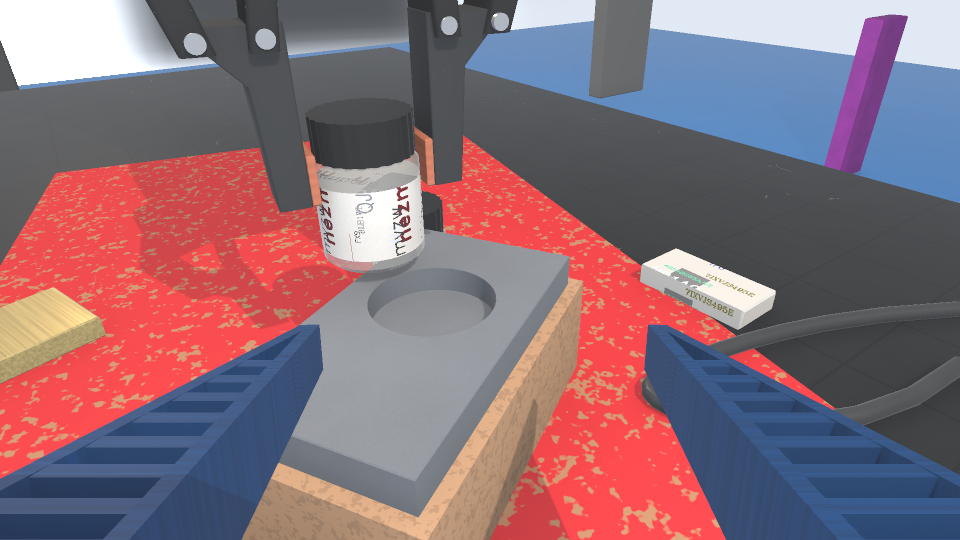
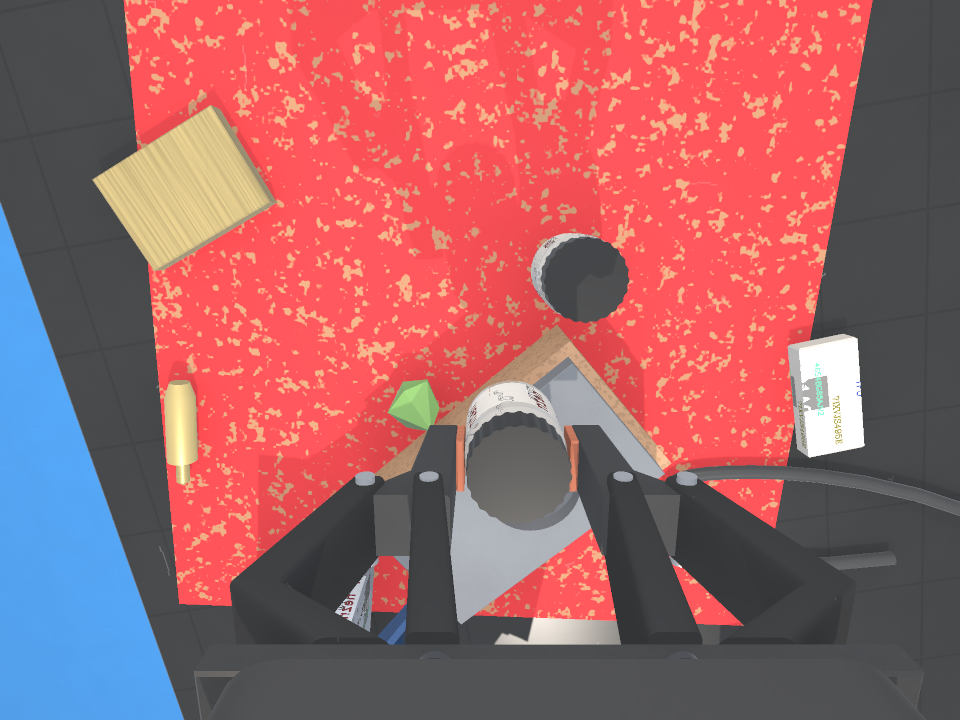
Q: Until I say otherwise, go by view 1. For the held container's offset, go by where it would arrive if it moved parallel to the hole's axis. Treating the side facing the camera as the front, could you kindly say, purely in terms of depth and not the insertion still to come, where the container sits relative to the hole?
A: Behind it
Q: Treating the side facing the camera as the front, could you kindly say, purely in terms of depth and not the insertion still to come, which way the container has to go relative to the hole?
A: Toward the front
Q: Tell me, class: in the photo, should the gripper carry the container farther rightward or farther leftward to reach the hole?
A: It should carry it farther rightward.
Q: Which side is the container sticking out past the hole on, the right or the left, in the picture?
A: left
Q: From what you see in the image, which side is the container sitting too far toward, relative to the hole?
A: The left
